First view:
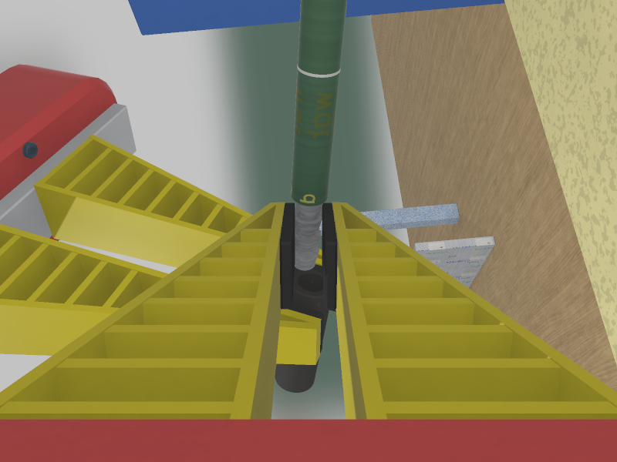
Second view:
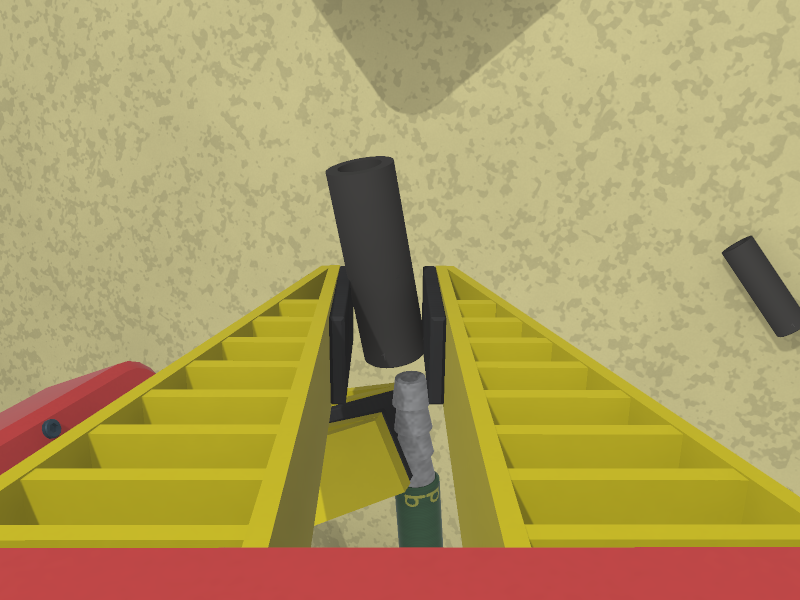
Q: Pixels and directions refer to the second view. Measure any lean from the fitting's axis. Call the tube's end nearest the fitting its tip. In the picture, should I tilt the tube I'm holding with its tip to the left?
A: Yes

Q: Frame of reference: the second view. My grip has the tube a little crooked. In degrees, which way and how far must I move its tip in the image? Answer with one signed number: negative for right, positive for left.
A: 6°

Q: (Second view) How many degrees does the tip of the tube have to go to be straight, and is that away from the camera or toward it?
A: 3°, toward the camera

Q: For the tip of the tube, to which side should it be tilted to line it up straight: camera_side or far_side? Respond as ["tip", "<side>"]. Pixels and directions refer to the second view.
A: ["tip", "camera_side"]

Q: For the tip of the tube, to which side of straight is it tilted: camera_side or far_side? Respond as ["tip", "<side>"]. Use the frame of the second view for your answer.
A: ["tip", "far_side"]

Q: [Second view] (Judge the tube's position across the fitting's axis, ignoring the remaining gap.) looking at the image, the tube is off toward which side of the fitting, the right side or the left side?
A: the left side

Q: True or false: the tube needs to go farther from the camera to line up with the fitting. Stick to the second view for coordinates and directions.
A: False

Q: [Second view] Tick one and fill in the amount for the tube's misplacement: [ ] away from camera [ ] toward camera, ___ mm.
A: Away from camera, 3.2 mm
